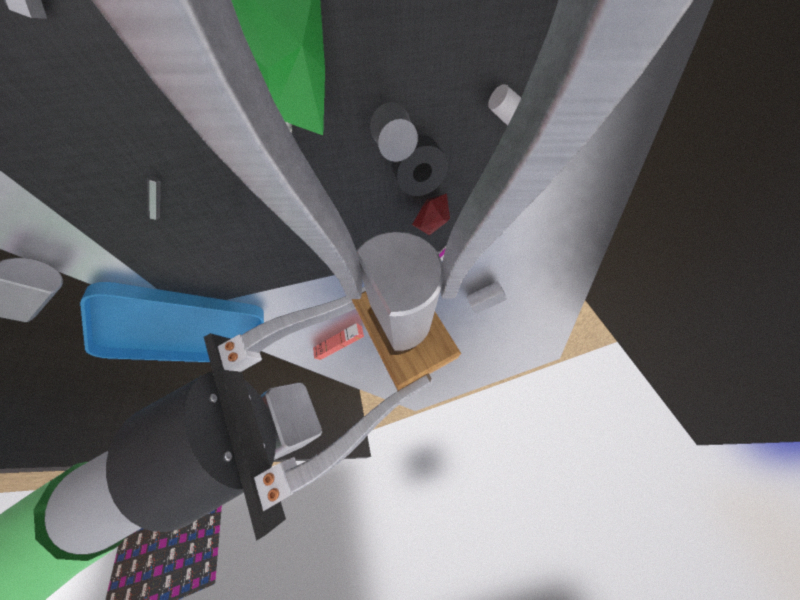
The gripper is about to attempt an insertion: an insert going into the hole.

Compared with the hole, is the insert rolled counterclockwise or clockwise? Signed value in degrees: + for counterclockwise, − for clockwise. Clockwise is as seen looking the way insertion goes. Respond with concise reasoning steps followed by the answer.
Across its tip, its midline runs from (377, 329) to (418, 308)
Matched to the hole, that would run from (377, 329) to (418, 308)
So it's rolled about 0°
=> 0

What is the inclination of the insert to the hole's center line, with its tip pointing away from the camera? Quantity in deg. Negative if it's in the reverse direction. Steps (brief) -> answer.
Tip at (398, 319)
50 mm back along its center line: (396, 277)
If it were straight, that would be at (396, 278)
The difference has a component of 0.4 px farther from the camera
At about 2.21 px/mm, that's 0.4 / 2.21 = 0.2 mm
Its back end leans asin(0.2 / 50) = 0° that way
=> 0
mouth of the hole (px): (394, 323)
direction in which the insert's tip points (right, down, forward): [0.02, 0.40, 0.92]
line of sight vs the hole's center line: 18°
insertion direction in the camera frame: [0.02, 0.39, 0.92]
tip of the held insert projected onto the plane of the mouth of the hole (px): (398, 323)
